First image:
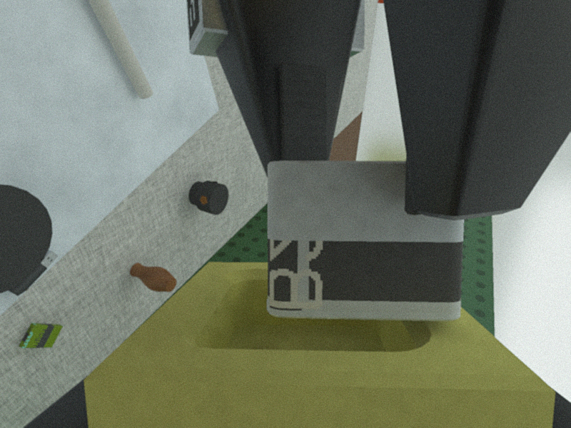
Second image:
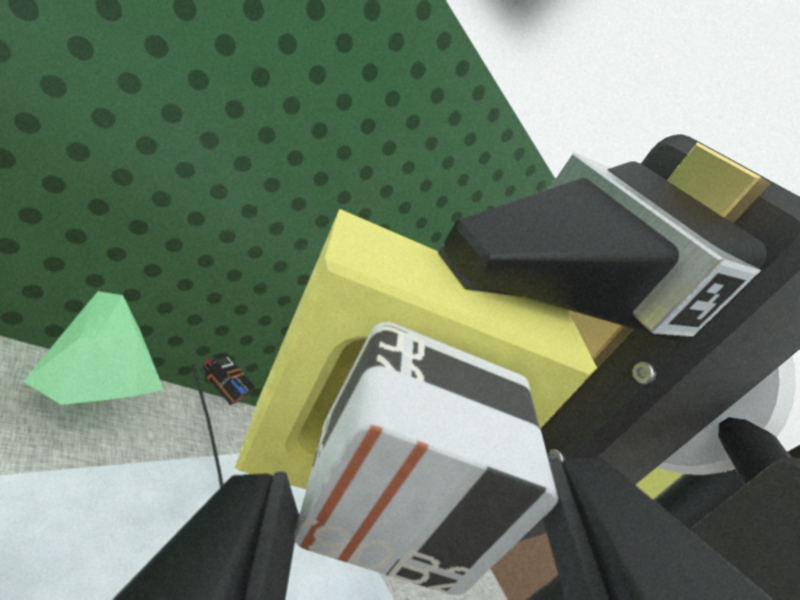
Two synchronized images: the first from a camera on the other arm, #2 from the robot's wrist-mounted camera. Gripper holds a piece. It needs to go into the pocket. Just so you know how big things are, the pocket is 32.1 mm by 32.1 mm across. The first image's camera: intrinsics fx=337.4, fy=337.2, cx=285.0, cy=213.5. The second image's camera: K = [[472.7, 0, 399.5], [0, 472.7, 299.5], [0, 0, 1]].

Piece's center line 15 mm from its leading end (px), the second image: [418, 479]
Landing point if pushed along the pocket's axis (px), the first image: [350, 298]
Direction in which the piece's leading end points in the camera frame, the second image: [0.06, -0.51, 0.86]
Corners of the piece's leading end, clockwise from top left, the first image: [278, 272], [405, 274], [467, 322], [265, 318]
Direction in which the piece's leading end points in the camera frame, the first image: [0.00, 1.00, 0.06]
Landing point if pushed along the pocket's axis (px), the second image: [420, 401]
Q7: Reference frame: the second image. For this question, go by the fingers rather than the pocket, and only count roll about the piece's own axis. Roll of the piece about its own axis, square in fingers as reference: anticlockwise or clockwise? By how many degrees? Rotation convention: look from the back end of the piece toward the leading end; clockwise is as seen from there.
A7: Clockwise, 27.2°
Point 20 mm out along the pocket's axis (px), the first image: [302, 186]
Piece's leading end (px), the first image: [350, 291]
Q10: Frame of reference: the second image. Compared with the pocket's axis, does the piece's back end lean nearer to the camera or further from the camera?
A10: Nearer
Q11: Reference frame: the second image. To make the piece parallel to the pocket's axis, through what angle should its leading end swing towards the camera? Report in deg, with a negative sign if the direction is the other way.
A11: 2.5
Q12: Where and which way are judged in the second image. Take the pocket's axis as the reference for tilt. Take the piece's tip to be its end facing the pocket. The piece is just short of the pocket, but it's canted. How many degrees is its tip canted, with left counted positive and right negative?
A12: -3.0°
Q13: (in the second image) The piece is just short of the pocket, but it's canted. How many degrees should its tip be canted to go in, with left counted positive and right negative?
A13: +3.0°
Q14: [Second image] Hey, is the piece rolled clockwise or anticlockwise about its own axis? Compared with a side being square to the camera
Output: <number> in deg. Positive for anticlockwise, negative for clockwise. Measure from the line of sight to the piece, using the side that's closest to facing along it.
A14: -24.1
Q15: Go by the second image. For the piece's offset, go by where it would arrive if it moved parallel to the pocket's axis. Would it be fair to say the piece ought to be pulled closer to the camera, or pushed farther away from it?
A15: pushed
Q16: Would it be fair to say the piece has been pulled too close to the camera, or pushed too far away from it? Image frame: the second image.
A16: pulled
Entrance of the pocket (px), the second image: [400, 430]
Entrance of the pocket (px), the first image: [303, 297]
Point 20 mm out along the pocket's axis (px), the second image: [399, 536]
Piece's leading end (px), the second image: [421, 406]
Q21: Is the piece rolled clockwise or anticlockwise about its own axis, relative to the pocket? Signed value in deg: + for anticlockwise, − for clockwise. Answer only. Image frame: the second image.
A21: 1.1
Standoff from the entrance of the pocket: 1.2 mm
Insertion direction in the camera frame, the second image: [0.01, -0.55, 0.83]
